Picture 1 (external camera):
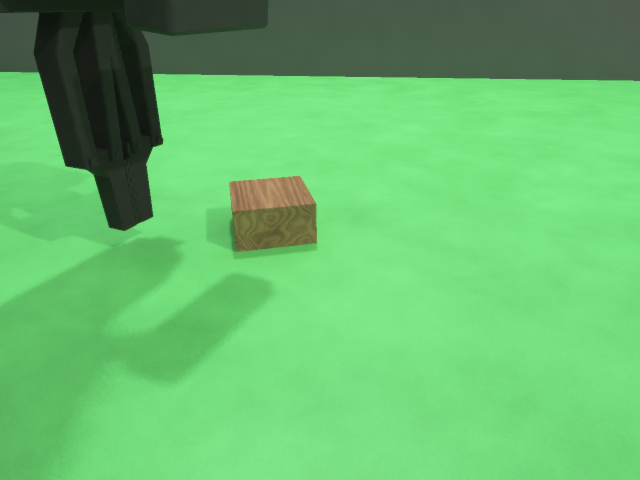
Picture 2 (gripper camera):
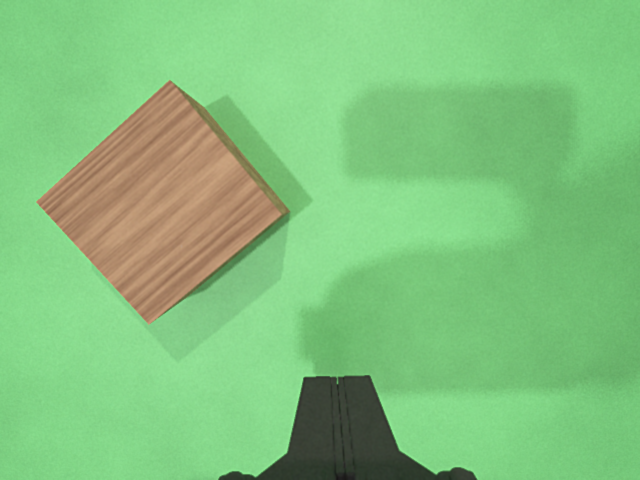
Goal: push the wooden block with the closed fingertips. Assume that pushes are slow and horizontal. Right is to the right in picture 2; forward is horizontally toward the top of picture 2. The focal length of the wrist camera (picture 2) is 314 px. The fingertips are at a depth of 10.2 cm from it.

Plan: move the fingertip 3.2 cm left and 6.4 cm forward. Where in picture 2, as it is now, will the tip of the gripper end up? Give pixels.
[231, 194]

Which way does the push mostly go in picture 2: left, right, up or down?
up

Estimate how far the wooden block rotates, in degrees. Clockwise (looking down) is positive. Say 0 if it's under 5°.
-26
